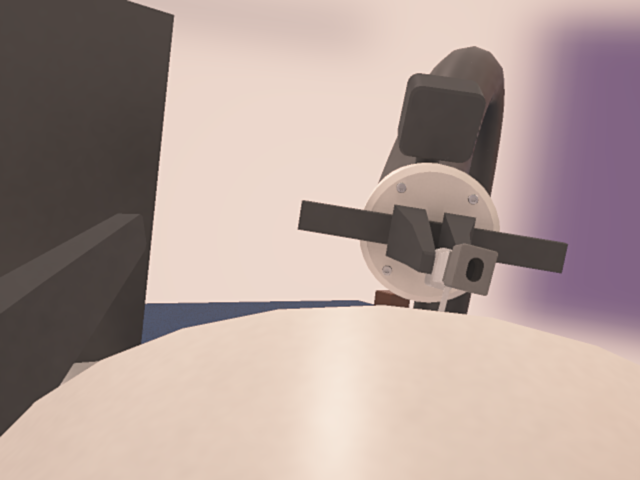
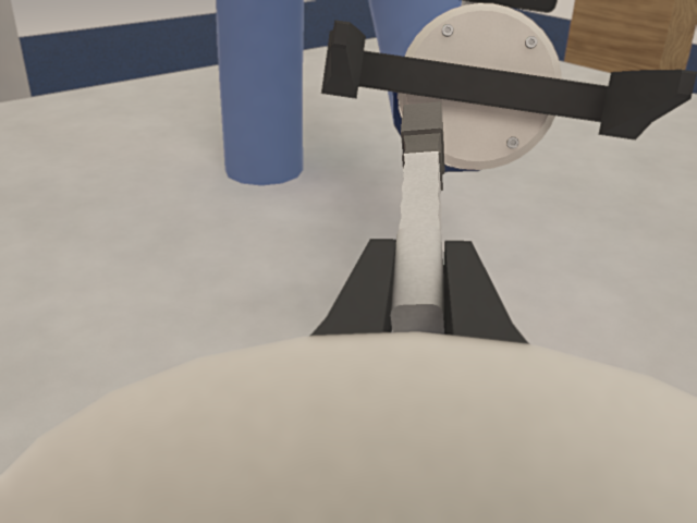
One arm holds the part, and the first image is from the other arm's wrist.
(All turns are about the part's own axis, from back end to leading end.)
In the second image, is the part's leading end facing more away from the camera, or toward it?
Away
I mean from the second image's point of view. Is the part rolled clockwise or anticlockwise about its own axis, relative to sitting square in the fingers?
Anticlockwise
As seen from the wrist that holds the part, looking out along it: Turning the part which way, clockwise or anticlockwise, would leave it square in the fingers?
Clockwise
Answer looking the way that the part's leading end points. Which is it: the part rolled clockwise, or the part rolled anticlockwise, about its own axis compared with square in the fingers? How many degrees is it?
Anticlockwise, 5°
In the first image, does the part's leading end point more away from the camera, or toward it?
Toward
